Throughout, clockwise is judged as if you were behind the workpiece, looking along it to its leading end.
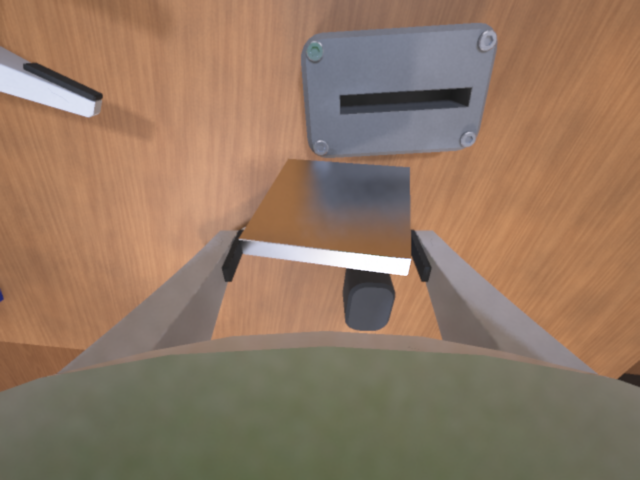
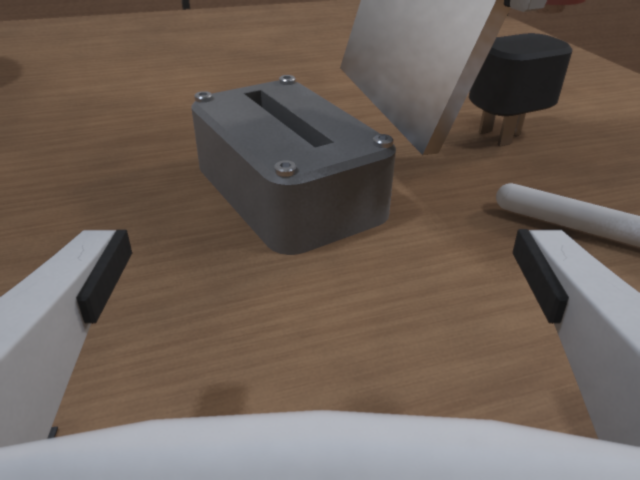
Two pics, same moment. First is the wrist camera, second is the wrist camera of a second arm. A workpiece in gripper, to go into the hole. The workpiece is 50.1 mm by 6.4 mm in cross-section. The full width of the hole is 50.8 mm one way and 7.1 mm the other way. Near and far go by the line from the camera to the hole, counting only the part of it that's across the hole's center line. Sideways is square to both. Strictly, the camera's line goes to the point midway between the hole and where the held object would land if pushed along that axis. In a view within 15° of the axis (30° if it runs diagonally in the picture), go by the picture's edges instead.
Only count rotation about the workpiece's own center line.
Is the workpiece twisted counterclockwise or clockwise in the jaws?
Counterclockwise
